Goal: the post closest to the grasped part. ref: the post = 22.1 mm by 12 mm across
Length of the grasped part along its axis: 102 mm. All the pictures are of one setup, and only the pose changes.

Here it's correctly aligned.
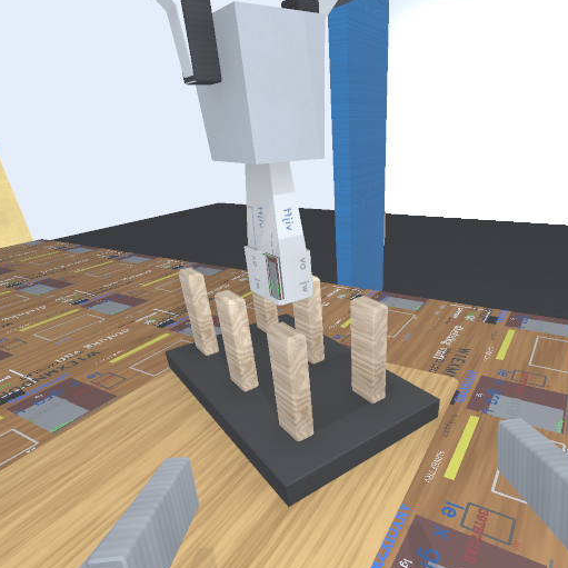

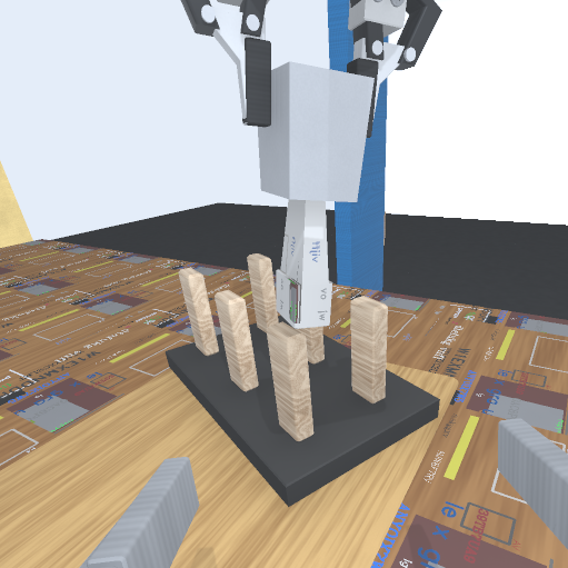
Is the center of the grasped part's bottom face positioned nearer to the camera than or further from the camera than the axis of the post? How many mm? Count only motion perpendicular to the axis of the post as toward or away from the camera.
further, 3.2 mm
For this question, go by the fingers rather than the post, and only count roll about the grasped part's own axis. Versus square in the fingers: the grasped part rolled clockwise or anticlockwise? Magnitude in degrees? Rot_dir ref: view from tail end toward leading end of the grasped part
anticlockwise, 5.5°
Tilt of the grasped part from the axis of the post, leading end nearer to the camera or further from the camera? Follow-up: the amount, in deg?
nearer, 3.2°

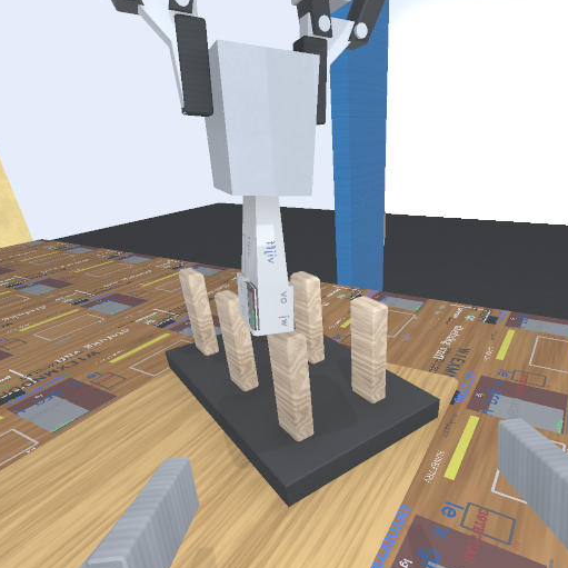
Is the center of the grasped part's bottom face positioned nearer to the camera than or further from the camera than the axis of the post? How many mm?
nearer, 9.1 mm
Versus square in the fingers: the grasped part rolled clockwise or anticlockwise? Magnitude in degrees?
0.0°
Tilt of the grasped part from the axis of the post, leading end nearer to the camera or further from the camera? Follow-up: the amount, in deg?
nearer, 2.6°

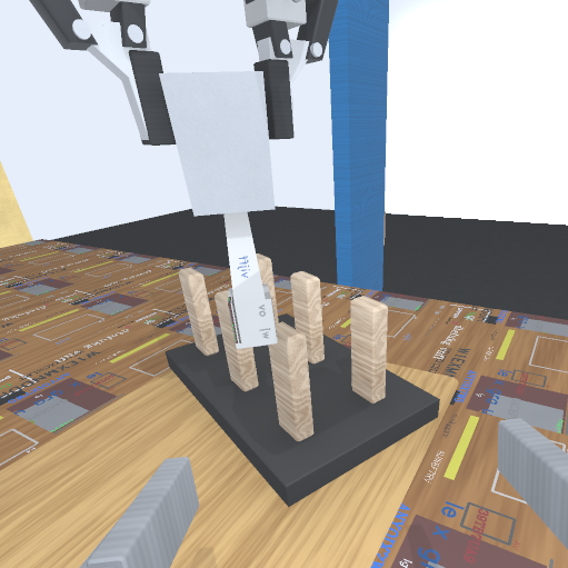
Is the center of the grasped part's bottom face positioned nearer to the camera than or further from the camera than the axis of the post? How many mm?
nearer, 7.2 mm
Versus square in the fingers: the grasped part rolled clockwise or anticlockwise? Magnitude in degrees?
clockwise, 24.4°
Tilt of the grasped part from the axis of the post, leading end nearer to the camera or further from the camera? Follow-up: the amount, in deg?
nearer, 5.4°

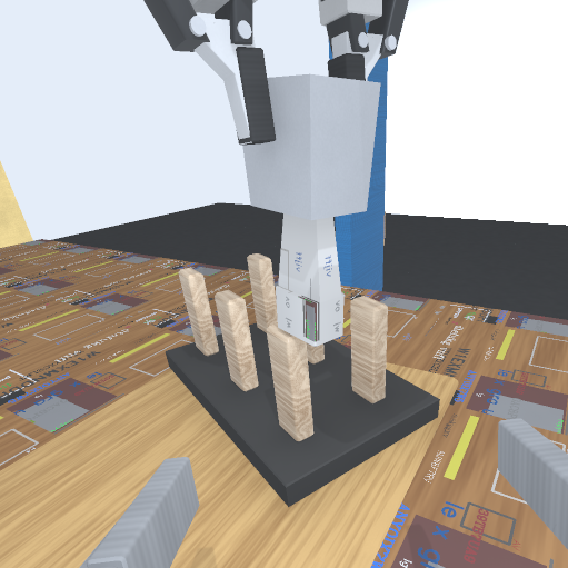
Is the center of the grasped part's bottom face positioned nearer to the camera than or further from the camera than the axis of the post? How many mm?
nearer, 7.0 mm
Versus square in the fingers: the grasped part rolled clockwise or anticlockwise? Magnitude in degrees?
anticlockwise, 6.3°
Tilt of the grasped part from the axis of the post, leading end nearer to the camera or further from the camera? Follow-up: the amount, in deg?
further, 0.8°

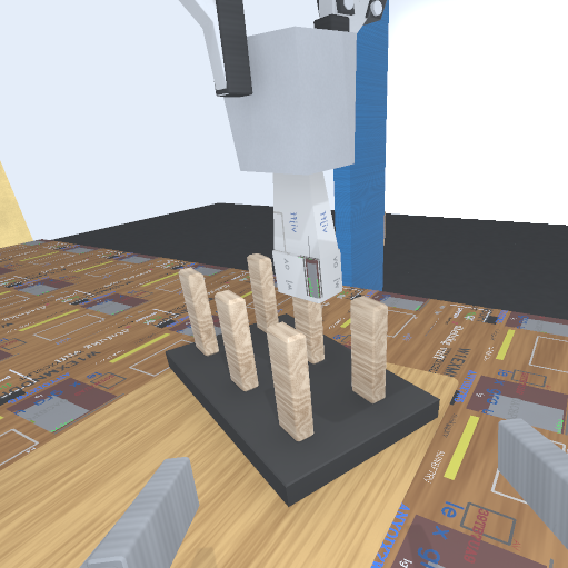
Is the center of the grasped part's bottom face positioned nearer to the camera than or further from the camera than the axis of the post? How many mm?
further, 9.8 mm
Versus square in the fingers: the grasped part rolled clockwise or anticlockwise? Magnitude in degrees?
anticlockwise, 13.8°
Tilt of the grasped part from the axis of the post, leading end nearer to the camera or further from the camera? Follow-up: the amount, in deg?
further, 2.5°

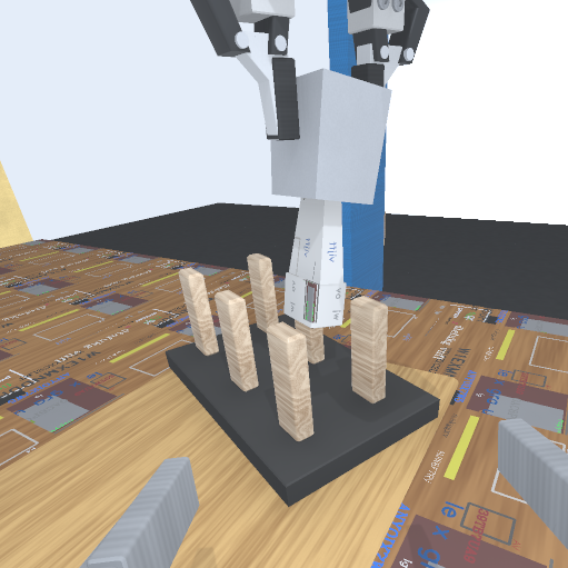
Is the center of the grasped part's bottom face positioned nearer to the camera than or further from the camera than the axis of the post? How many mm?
further, 4.7 mm
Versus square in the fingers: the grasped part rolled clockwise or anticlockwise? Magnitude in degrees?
clockwise, 1.5°
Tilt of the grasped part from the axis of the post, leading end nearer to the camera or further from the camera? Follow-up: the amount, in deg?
nearer, 7.3°

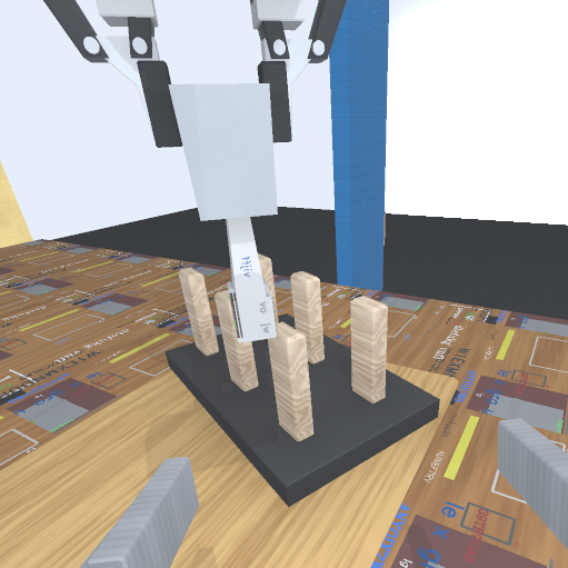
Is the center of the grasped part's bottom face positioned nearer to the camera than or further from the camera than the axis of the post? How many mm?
further, 4.9 mm
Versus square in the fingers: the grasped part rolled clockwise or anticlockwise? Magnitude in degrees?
0.0°
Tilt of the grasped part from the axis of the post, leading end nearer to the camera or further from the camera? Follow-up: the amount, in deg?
0.0°
